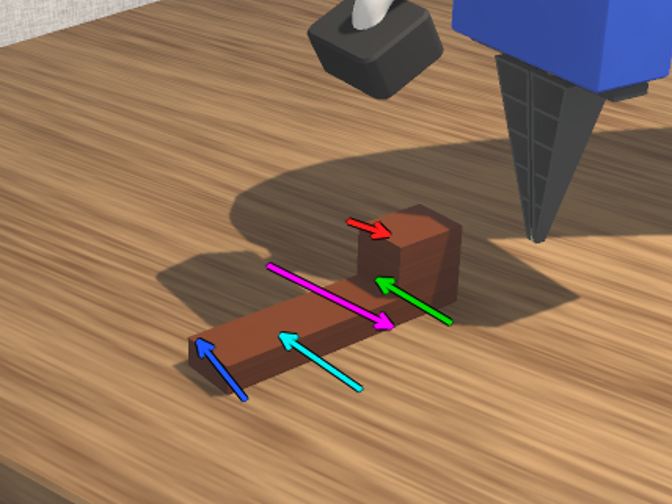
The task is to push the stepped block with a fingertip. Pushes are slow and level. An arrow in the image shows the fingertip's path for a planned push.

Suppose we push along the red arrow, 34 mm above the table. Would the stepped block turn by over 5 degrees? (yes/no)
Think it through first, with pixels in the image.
The push goes from (349, 221) to (387, 234).
In the image, it goes mostly right.
The center of mass is at (358, 293). Projected to the push's height, it's at (360, 256).
The push's line passes above the center of mass.
Pushing right, above the center of mass, turns it clockwise.
Answer: yes
